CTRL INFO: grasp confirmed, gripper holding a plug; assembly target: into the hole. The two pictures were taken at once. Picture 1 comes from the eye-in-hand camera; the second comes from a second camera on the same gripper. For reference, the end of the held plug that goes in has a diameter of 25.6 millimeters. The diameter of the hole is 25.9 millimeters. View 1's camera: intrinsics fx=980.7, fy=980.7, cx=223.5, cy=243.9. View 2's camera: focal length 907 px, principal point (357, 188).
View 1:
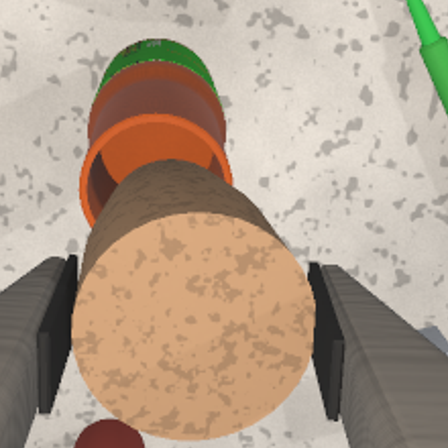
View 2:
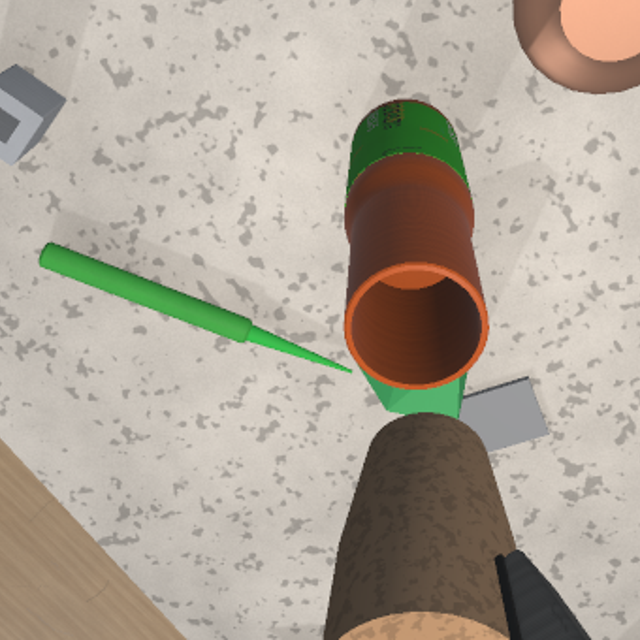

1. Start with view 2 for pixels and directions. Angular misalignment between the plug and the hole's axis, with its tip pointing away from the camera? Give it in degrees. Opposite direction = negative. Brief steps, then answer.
Tip at (427, 462)
30 mm back along its center line: (427, 612)
If it were straight, that would be at (437, 606)
The difference has a component of 5.4 px away from the camera
At about 5.8 px/mm, that's 5.4 / 5.8 = 0.9 mm
Its back end leans asin(0.9 / 30) = 2° that way, so its tip points toward the camera
=> -2
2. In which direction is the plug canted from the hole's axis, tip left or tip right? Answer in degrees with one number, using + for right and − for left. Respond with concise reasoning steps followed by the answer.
Tip at (427, 462)
30 mm back along its center line: (427, 612)
If it were straight, that would be at (437, 606)
The difference has a component of 10.3 px left
At about 7.55 px/mm, that's 10.3 / 7.55 = 1.4 mm
Its back end leans asin(1.4 / 30) = 3° that way, so its tip points right
=> 3
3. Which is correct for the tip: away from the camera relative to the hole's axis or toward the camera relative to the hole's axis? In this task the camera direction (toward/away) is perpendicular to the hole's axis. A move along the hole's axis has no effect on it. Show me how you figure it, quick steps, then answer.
View 2: tip at (427, 462), hole at (416, 328)
View 1: tip at (170, 223), hole at (156, 190)
Let g be the gap along the axis, d the offset away from view 2's camera, and s the offset to the right in view 2
s ≈ 0.4 mm
In view 2 it looks 21.6 mm out along the axis: 0.5 g + 0.87 d = 21.6
In view 1 it looks 4.9 mm out along the axis: 0.25 g - 0.81 d - 0.53 s = 4.9
Solving: g = 35.3 mm, d = 4.6 mm
=> away
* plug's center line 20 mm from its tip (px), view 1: (180, 265)
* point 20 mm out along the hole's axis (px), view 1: (156, 220)
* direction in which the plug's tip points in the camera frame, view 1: [-0.12, -0.30, 0.95]
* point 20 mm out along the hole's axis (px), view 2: (419, 385)
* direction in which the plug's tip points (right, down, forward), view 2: [0.07, -0.39, 0.92]
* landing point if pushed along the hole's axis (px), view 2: (419, 349)
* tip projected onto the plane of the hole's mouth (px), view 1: (168, 169)
